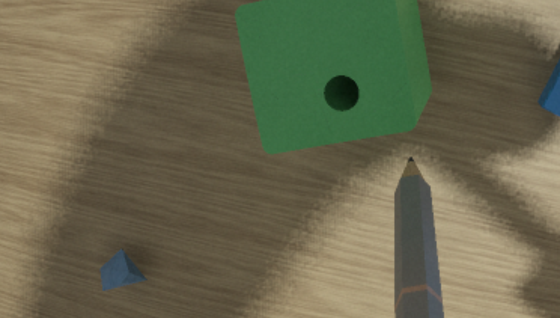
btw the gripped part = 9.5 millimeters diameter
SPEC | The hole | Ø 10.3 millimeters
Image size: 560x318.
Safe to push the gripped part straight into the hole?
Not yet. Tilt the gripped part's tail end 6° to the left and 12° toward the top of the picture, pivoting on its leading end. Move the gripped part 1.98 cm to the left and 1.86 cm toward the top of the picture. Then slide it straight in.
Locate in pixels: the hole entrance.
(341, 93)
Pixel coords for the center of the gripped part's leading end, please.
(410, 158)
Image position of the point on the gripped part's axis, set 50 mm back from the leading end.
(415, 256)
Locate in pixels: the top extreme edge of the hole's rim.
(340, 75)
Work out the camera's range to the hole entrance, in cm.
18.4 cm
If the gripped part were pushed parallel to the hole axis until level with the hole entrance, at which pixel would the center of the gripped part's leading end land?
(411, 156)
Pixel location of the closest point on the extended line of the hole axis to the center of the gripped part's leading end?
(339, 94)
